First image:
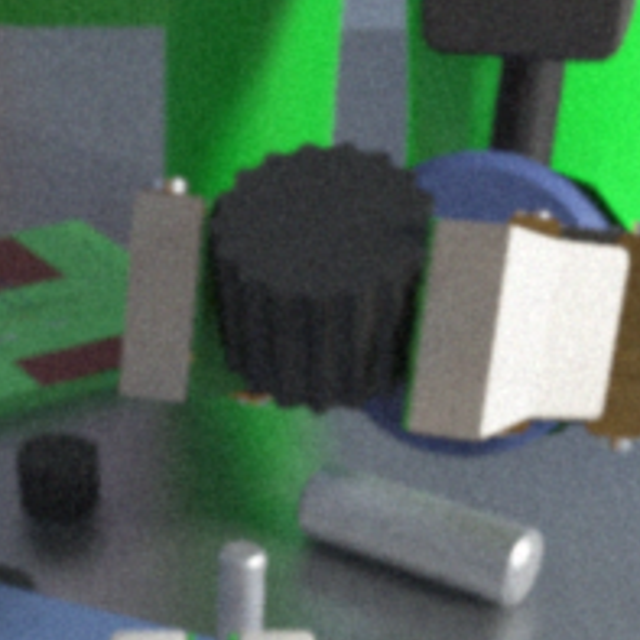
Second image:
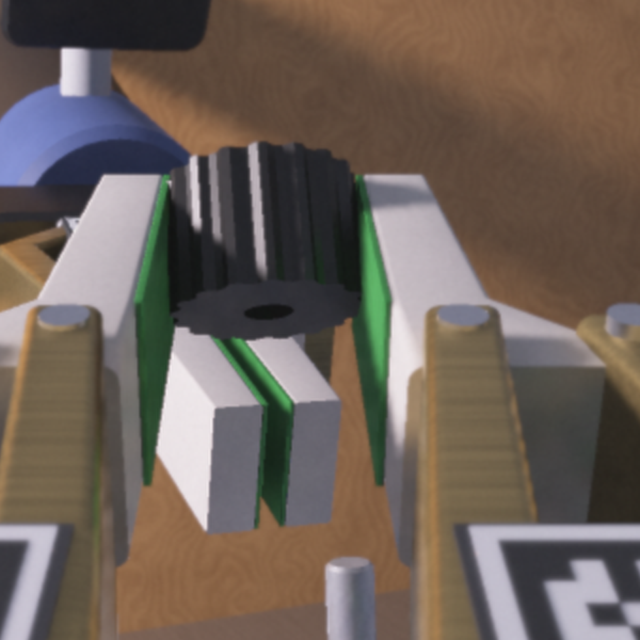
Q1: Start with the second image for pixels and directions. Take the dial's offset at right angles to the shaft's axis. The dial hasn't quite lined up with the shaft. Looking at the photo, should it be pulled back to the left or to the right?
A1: It should be pulled back to the right.

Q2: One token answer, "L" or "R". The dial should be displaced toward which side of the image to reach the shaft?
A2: R

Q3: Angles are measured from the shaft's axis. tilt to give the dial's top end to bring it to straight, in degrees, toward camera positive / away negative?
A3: +22°

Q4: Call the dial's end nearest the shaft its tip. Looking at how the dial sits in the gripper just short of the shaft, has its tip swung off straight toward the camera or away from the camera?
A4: Its tip has swung 22° toward the camera.

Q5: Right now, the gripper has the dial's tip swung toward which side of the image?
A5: Right
